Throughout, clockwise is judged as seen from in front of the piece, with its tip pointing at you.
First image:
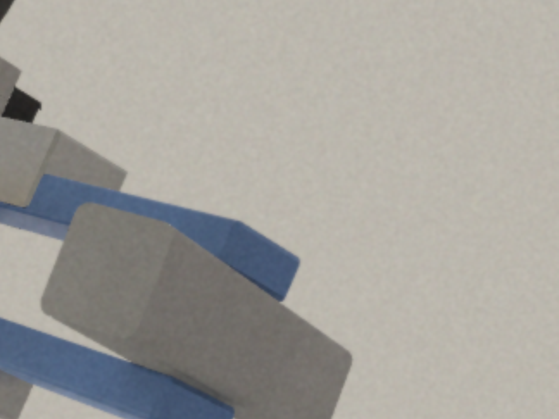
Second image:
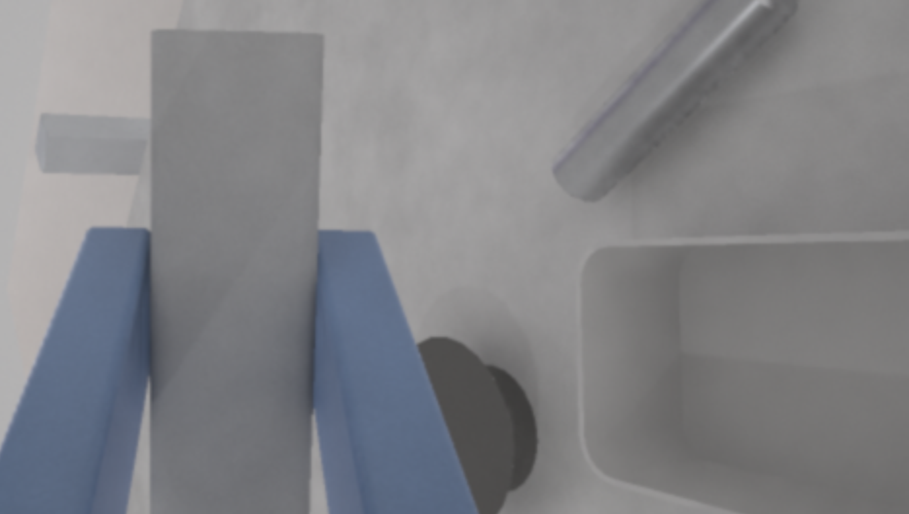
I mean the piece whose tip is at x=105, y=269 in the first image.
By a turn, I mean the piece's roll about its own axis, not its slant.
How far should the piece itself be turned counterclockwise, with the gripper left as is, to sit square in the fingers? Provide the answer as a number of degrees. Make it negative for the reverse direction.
-3.0
